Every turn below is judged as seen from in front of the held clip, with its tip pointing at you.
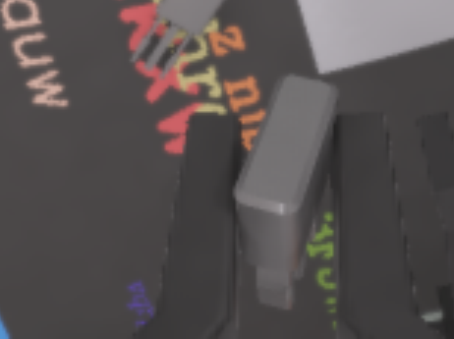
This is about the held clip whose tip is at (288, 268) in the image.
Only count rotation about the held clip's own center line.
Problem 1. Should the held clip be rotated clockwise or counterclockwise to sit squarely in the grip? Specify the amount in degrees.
clockwise, 16.7°
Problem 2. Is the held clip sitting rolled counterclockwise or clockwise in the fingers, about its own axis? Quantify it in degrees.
counterclockwise, 16.7°
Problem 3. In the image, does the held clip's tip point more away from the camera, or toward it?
away
